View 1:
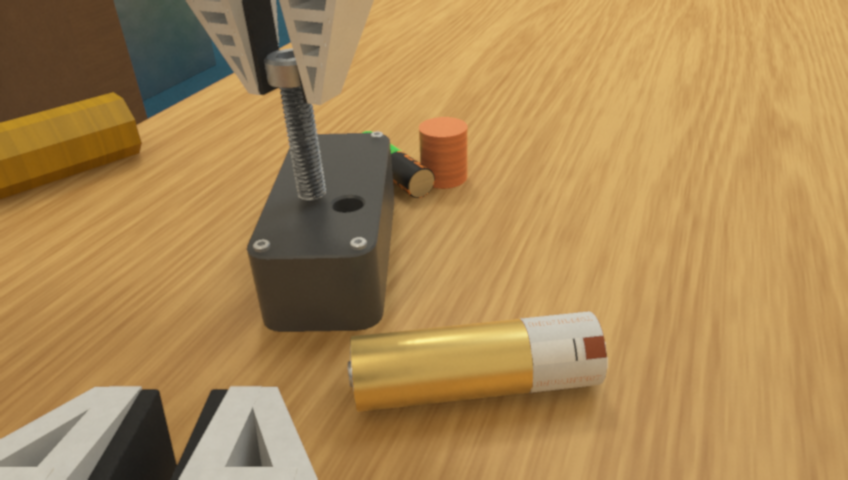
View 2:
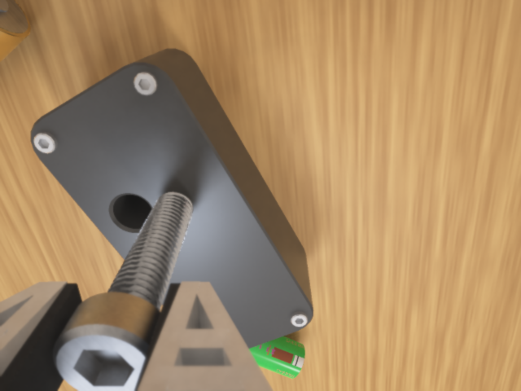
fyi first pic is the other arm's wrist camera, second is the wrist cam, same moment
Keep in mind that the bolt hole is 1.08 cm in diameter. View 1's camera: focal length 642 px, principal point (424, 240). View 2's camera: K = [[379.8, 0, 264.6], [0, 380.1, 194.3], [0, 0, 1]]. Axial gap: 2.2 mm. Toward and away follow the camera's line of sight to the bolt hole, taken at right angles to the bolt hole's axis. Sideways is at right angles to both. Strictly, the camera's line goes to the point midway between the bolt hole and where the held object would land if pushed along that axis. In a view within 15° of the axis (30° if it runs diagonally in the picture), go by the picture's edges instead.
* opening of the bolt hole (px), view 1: (347, 203)
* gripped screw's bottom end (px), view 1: (312, 194)
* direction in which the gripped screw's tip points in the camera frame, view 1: [0.05, 0.84, 0.54]
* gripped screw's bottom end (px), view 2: (174, 207)
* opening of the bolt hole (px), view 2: (131, 213)
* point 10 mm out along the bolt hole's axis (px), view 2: (118, 233)
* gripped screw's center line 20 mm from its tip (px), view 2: (155, 252)
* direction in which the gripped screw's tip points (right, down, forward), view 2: [0.00, -0.45, 0.89]
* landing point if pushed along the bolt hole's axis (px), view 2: (176, 203)
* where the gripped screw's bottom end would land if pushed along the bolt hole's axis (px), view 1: (313, 199)
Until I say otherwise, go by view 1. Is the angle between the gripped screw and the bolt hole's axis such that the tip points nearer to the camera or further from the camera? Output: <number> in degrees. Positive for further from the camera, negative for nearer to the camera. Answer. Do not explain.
-1
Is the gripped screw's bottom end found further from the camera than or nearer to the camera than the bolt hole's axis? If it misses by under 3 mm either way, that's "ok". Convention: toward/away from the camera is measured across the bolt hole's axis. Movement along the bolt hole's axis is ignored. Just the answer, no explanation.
further
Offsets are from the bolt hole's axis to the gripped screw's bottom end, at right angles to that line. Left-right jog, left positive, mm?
-12 mm
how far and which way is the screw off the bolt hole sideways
12 mm left
